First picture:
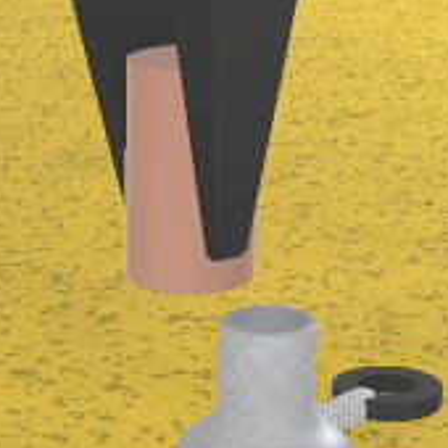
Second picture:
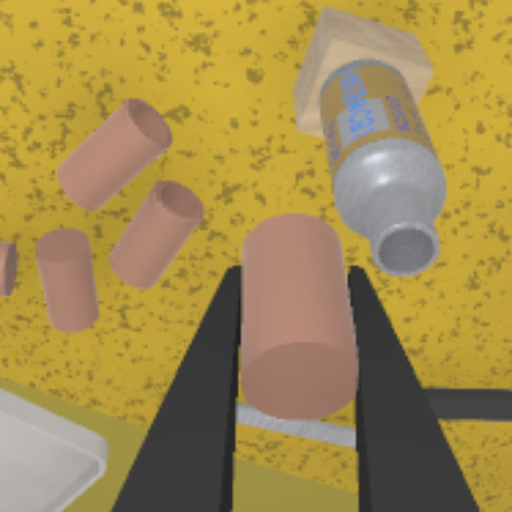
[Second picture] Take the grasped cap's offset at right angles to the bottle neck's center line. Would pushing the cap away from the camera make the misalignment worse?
No

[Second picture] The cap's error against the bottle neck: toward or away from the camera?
Toward

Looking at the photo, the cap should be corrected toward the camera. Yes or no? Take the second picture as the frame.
No

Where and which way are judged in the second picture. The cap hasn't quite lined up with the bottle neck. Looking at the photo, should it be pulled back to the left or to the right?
It should be pulled back to the right.

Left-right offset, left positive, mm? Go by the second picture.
21 mm
